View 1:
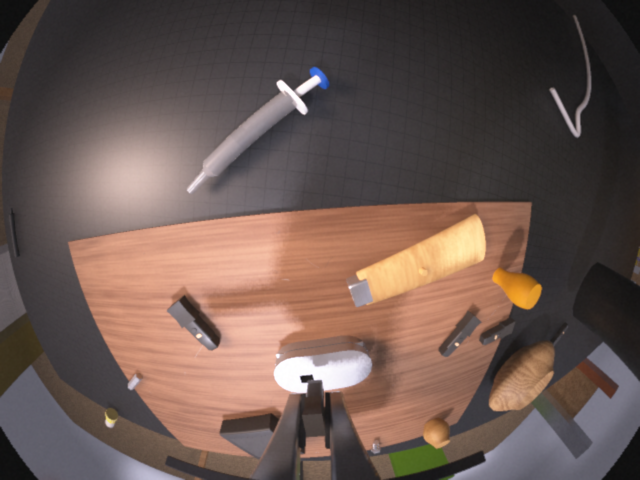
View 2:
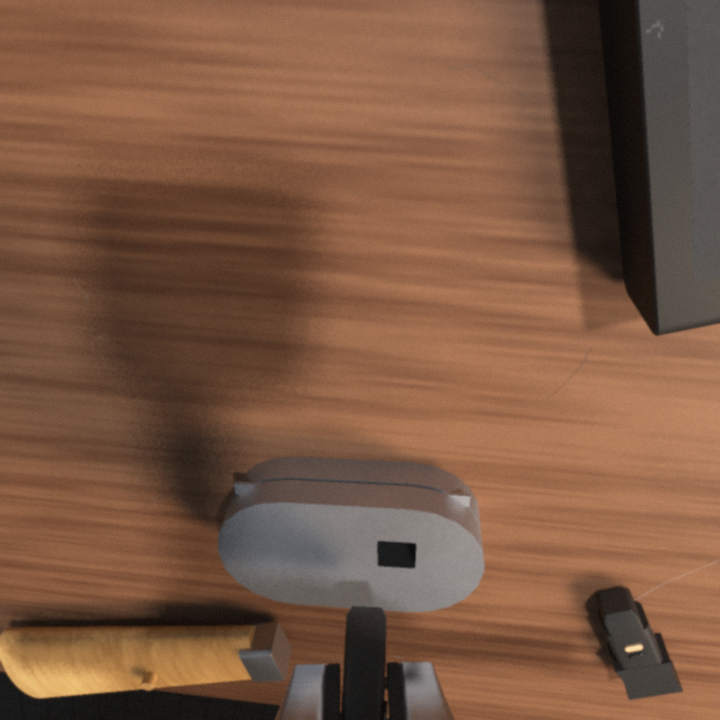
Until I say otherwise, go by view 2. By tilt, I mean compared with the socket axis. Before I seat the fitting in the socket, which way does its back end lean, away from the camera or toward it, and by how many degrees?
Away from the camera, by 20 degrees.

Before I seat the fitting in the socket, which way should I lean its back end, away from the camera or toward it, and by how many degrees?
Toward the camera, by 20 degrees.

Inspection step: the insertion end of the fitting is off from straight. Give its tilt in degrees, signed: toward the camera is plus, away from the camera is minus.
20°

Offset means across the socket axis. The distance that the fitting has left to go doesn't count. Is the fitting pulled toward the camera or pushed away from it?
pushed

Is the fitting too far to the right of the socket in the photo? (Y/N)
N

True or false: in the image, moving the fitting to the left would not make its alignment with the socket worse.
False

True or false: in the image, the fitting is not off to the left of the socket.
False

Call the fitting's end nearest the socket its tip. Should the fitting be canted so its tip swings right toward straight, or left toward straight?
Right

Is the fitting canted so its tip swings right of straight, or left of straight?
Left
